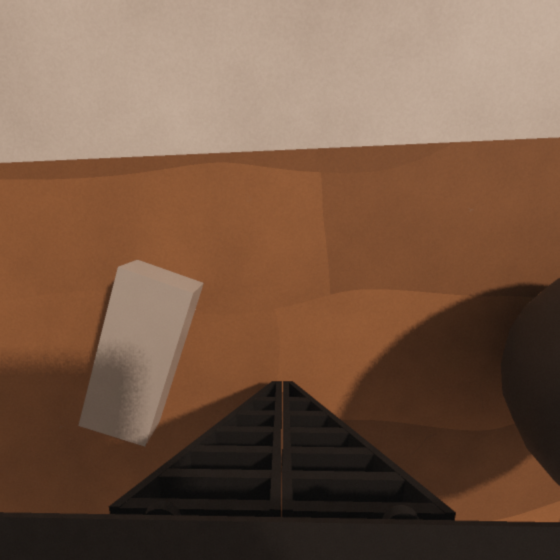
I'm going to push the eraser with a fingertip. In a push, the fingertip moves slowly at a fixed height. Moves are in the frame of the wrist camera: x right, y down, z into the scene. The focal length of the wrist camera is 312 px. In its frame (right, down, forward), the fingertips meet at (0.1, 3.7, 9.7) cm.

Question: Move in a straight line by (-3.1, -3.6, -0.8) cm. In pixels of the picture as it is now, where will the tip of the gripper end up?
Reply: (172, 285)

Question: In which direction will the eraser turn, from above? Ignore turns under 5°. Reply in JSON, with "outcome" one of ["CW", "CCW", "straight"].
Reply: {"outcome": "CCW"}
